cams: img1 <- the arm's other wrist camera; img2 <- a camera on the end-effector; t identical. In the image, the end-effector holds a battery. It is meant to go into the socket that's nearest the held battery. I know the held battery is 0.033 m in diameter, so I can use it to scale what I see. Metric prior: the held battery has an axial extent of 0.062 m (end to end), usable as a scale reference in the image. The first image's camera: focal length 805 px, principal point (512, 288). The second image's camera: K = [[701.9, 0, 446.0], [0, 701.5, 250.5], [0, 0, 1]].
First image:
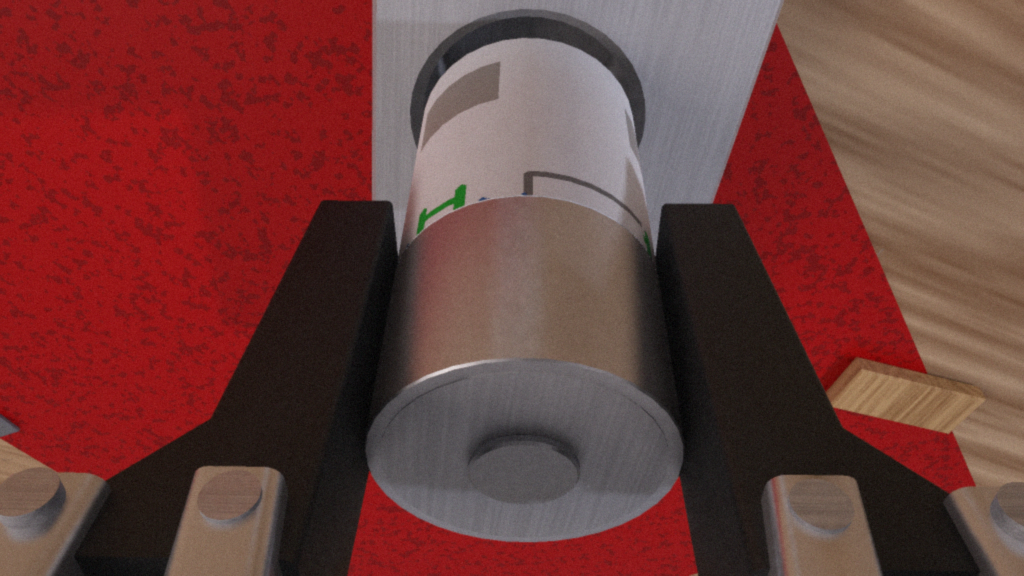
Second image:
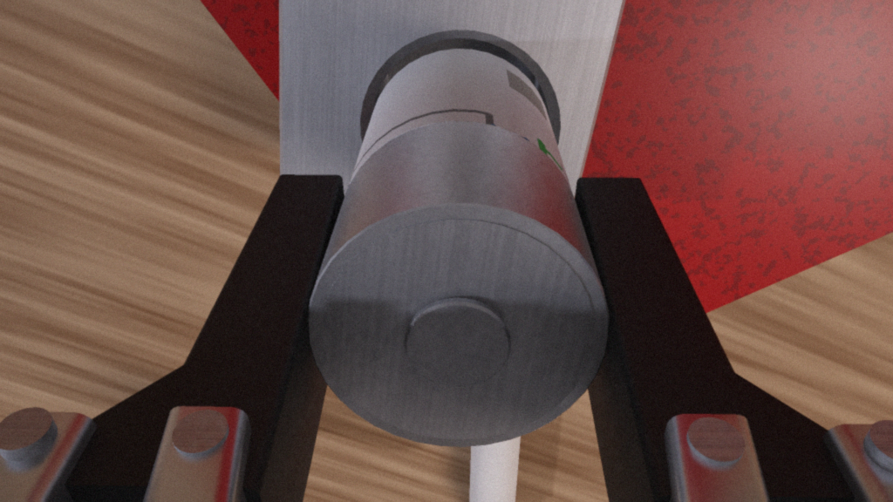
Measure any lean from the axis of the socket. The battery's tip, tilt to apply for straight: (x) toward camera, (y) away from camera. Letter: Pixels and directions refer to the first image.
y
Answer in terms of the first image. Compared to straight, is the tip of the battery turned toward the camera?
Yes
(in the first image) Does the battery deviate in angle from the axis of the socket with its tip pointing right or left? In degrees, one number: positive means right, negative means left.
0
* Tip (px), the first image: (527, 134)
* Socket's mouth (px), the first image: (527, 123)
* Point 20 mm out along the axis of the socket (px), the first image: (526, 196)
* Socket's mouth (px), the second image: (460, 131)
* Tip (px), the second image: (459, 138)
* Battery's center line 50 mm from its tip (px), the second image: (458, 285)
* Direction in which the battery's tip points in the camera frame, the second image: [0.02, -0.50, 0.87]
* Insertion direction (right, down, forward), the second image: [0.02, -0.53, 0.85]
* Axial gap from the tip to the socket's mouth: 3.4 mm
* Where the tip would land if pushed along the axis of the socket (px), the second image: (459, 131)
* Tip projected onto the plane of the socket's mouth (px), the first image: (527, 123)
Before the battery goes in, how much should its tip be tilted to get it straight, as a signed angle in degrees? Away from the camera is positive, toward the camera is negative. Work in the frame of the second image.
-2°
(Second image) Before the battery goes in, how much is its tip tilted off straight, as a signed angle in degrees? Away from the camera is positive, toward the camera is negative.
+2°
